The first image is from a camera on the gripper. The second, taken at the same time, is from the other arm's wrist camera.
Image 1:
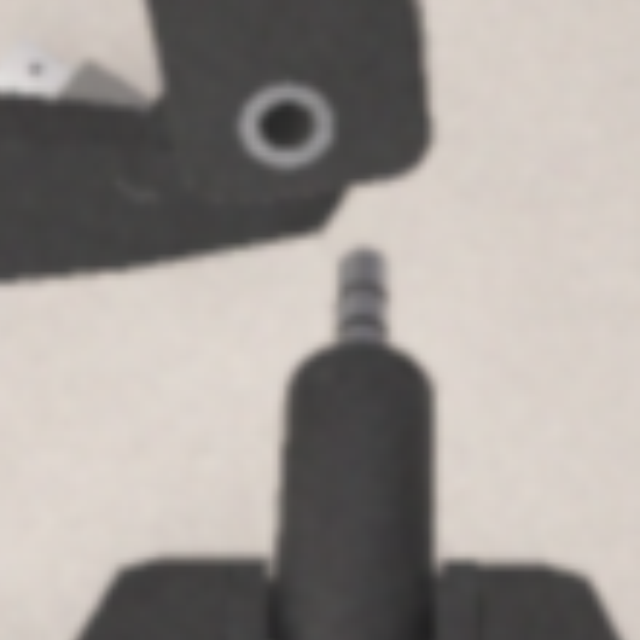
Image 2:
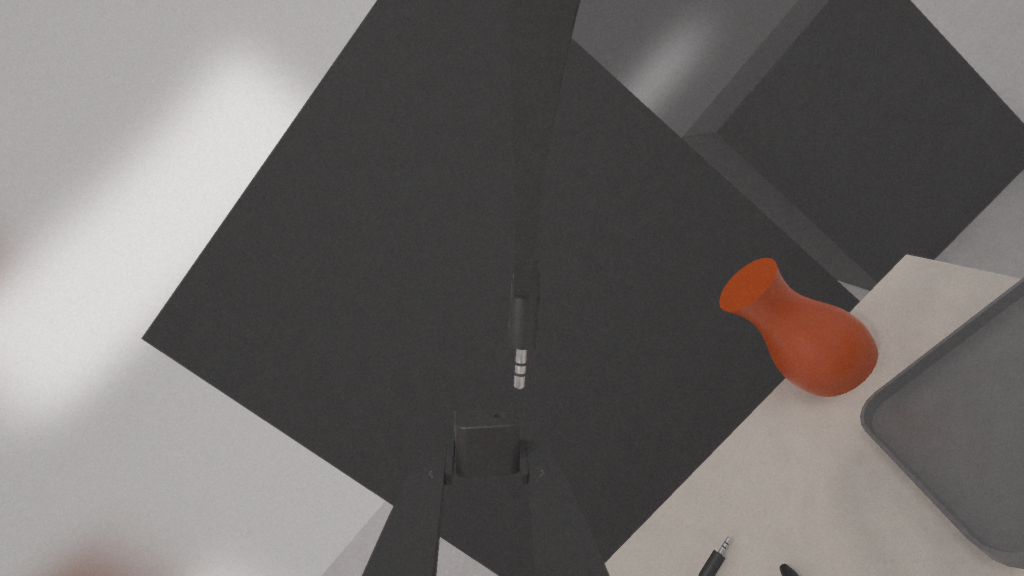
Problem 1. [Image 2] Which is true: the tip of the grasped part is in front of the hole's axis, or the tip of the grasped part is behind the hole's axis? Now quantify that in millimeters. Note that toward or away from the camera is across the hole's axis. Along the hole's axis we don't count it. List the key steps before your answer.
Image 2: leading end at (518, 387), hole at (499, 416)
Image 1: leading end at (364, 264), hole at (287, 125)
Let g be the gap along the axis, d the offset away from image 2's camera, and s the offset to the right in image 2
s ≈ 6.4 mm
In image 2 it looks 8.9 mm out along the axis: 0.93 g + 0.36 d - 0.01 s = 8.9
In image 1 it looks 5.3 mm across the axis (right is positive): 1.0 d + 0.07 s = 5.3
Solving: g = 7.8 mm, d = 4.9 mm
Answer: Behind, 4.9 mm
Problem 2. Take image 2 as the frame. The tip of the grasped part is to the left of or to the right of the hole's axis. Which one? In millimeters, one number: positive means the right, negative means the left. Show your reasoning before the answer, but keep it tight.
Leading end at (518, 387), hole at (499, 416)
Gap along the axis ≈ 7.7 mm
Pushed straight in, it lands at (519, 410)
Its miss has a component of 19.7 px to the right
Scale that way ≈ 3.1 px/mm
Offset = 19.7 / 3.1 = 6.4 mm
Answer: 6.4
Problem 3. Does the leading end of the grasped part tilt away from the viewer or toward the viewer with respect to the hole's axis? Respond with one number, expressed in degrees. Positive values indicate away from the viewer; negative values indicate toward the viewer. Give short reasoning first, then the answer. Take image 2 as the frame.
Leading end at (518, 387)
20 mm back along its center line: (523, 327)
If it were straight, that would be at (518, 327)
The difference has a component of 0.4 px toward the viewer
At about 0.65 px/mm, that's 0.4 / 0.65 = 0.6 mm
Its back end leans asin(0.6 / 20) = 2° that way, so its leading end points away from the viewer
Answer: 2
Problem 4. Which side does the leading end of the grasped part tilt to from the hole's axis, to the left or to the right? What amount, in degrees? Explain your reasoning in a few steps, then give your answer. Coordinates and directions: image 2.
Leading end at (518, 387)
20 mm back along its center line: (523, 327)
If it were straight, that would be at (518, 327)
The difference has a component of 4.9 px to the right
At about 3.13 px/mm, that's 4.9 / 3.13 = 1.6 mm
Its back end leans asin(1.6 / 20) = 5° that way, so its leading end points to the left
Answer: Left, 5 degrees
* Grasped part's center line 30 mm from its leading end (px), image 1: (354, 579)
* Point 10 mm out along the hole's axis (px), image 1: (285, 201)
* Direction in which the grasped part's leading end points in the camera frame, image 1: [-0.03, -0.45, 0.89]
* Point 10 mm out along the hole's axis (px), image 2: (499, 385)
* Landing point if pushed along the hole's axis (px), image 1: (363, 204)
